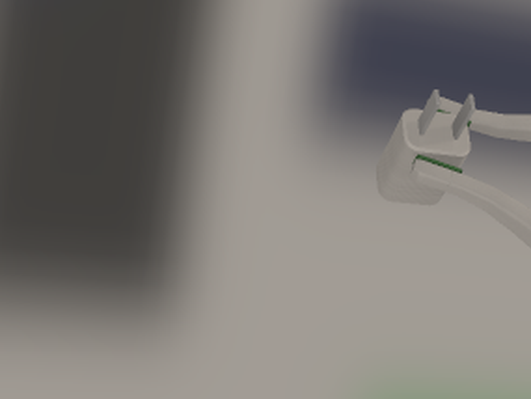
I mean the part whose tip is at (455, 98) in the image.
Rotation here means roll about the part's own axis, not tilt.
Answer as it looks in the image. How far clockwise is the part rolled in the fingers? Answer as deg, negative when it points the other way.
-16

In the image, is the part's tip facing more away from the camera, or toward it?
toward

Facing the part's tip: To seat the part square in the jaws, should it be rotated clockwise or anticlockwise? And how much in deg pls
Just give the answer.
clockwise, 16°

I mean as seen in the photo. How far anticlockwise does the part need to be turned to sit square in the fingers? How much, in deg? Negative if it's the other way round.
-16

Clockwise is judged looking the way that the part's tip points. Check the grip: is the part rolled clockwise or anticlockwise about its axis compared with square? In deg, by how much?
clockwise, 16°
